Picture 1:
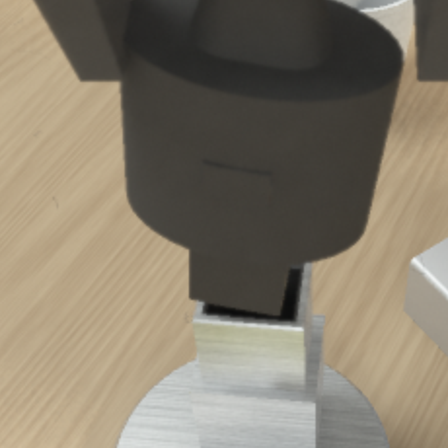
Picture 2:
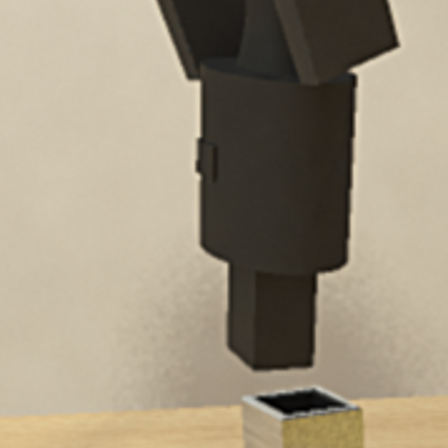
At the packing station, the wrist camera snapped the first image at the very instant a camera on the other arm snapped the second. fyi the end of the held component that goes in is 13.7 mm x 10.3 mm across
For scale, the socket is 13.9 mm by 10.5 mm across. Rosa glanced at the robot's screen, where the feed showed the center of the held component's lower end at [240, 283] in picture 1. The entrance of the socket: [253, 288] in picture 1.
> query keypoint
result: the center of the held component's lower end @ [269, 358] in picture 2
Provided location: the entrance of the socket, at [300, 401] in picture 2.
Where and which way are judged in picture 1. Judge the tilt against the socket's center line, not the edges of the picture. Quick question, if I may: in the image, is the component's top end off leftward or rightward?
It is off 6° rightward.
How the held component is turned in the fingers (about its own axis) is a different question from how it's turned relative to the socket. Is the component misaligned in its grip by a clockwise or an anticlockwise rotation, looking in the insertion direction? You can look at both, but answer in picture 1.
Clockwise
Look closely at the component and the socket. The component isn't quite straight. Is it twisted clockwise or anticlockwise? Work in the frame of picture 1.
clockwise
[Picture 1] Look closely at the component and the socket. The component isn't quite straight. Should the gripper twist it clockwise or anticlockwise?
anticlockwise
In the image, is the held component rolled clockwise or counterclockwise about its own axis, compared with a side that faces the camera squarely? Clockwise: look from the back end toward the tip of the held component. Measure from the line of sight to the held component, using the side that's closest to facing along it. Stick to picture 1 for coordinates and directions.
Clockwise
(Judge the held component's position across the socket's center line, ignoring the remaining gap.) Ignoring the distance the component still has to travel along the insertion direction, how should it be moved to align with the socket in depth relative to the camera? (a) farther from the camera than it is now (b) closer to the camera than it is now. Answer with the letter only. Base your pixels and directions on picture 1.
a
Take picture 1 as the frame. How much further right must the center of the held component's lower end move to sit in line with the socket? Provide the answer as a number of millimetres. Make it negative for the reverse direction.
2
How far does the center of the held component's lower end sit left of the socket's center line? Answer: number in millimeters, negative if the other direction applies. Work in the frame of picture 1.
2
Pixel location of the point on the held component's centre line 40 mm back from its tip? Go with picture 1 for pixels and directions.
[258, 72]
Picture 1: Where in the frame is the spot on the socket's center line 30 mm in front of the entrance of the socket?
[243, 156]
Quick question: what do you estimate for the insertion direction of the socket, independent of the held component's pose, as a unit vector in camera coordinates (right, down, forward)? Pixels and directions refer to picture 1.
[0.00, 0.63, 0.78]
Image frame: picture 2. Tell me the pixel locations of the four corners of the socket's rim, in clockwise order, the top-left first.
[255, 397], [313, 389], [347, 405], [287, 414]
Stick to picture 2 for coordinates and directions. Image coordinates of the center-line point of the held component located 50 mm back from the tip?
[279, 35]
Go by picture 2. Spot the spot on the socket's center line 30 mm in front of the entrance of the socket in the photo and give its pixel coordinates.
[292, 216]
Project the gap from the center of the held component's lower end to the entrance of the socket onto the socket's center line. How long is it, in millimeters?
8 mm
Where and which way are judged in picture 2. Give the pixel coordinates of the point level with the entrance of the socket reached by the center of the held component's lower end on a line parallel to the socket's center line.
[272, 404]
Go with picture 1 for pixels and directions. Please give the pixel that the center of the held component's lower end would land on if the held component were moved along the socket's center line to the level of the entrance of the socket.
[243, 311]
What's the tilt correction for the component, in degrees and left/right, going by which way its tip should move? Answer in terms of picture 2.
5° right
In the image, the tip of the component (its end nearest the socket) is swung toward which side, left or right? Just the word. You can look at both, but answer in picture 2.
left
